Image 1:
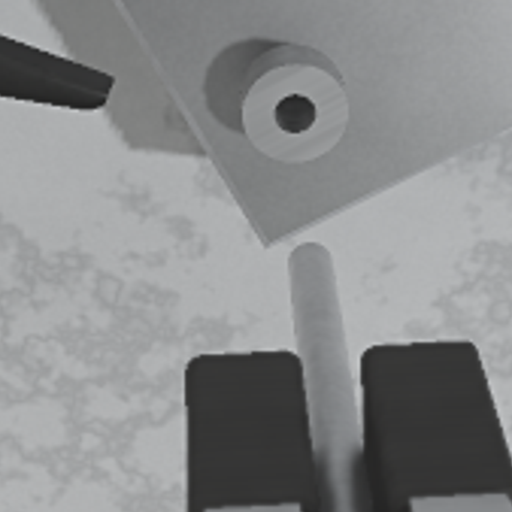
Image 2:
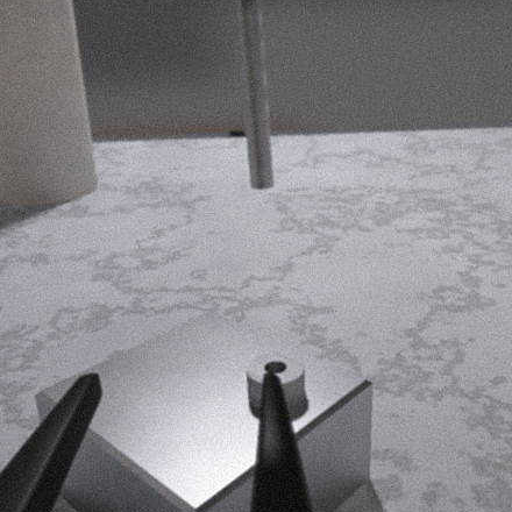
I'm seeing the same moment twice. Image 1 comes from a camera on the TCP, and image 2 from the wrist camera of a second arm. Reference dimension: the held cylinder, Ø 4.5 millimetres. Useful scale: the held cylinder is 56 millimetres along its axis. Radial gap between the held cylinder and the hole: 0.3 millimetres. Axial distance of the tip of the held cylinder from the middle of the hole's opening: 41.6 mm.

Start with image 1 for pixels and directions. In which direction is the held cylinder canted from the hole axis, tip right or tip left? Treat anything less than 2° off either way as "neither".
neither
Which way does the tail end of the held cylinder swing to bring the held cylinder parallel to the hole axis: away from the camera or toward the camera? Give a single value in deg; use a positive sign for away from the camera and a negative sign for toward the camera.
2.7
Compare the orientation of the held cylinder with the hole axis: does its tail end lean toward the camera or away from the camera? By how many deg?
toward, 2.7°
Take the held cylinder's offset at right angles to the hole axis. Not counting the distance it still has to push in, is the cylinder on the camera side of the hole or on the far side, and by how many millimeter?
On the camera side, 1.7 mm.
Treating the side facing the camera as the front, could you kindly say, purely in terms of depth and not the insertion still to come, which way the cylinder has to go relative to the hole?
Toward the back
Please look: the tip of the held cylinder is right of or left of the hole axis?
left
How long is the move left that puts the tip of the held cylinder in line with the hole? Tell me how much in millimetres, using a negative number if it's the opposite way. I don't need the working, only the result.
-0.9
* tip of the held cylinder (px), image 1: [310, 262]
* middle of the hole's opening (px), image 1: [295, 113]
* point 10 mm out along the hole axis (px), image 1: [300, 147]
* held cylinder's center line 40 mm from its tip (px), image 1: [339, 485]
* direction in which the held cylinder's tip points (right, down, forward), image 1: [0.04, -0.38, 0.92]
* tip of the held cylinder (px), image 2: [262, 185]
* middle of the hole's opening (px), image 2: [275, 367]
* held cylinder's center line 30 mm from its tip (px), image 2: [248, 18]
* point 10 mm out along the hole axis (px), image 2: [273, 327]
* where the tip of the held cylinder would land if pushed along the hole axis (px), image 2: [270, 371]
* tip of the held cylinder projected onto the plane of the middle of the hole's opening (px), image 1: [285, 102]
